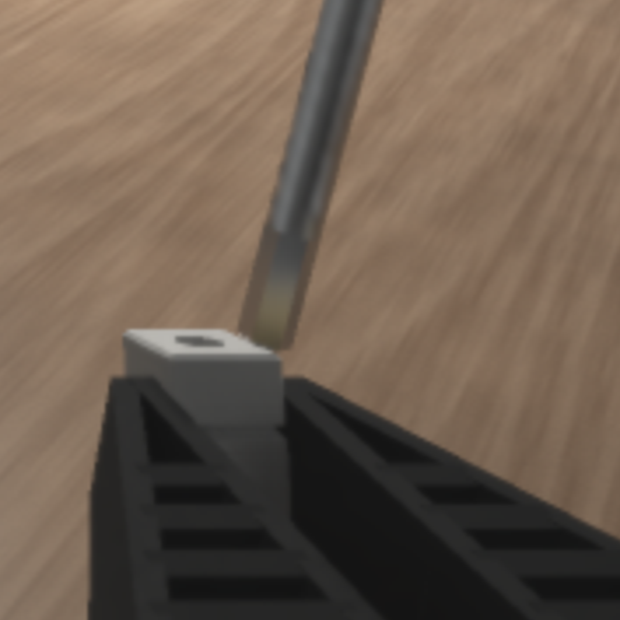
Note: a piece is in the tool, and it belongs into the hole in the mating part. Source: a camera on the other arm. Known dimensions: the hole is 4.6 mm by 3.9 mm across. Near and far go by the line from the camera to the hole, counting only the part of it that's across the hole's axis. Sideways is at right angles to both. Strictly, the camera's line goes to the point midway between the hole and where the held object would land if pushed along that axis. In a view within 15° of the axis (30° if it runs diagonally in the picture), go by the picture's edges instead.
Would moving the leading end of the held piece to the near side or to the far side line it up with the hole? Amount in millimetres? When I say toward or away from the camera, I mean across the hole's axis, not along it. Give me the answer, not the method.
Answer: Far side, 10 mm
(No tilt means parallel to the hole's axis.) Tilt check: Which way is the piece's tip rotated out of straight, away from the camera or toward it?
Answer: The tip is rotated 7° away from the camera.
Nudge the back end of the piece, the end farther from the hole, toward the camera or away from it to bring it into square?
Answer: Away from it
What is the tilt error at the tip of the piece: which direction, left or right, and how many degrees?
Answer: Left, 15°
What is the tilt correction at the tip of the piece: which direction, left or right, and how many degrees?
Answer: Right, 15°
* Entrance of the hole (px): [199, 341]
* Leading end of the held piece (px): [263, 341]
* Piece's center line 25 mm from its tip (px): [338, 57]
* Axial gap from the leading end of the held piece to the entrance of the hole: 3 mm
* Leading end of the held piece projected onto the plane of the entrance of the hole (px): [265, 375]
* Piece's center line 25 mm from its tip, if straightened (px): [242, 40]
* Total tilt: 17°
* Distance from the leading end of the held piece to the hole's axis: 11 mm
